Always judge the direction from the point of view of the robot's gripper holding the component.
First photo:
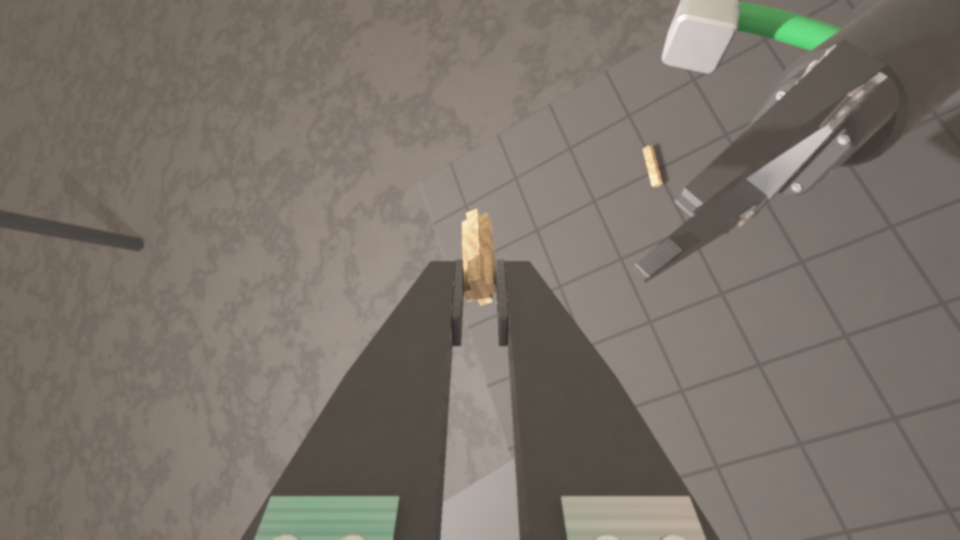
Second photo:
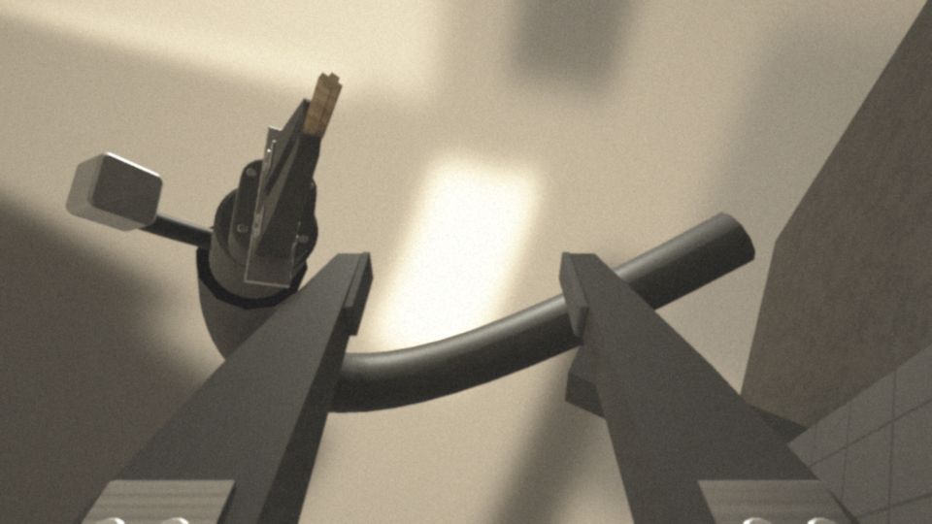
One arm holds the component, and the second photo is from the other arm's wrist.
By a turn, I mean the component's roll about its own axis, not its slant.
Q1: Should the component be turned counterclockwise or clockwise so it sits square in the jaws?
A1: Clockwise
